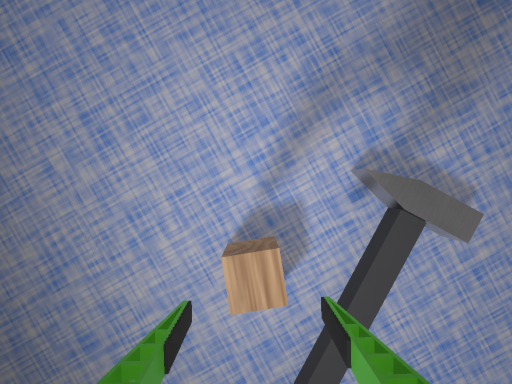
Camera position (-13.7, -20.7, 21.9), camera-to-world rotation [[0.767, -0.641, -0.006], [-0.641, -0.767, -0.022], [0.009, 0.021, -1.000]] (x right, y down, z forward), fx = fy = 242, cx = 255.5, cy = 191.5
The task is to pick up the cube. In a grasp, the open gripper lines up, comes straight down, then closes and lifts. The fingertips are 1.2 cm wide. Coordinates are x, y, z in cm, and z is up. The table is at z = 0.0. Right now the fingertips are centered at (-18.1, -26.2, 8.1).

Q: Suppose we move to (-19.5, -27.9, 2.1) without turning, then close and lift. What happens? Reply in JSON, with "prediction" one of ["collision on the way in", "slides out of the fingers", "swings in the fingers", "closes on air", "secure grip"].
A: {"prediction": "secure grip"}

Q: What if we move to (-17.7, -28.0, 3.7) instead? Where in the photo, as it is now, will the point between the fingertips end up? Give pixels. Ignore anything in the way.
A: (274, 293)

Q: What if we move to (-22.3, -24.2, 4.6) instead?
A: (192, 301)

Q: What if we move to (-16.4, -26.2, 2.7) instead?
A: (271, 261)

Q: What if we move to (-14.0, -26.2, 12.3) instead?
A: (336, 297)

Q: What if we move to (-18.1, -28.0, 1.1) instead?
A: (268, 283)

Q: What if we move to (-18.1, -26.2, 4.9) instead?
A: (256, 286)

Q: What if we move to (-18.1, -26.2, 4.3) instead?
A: (256, 282)
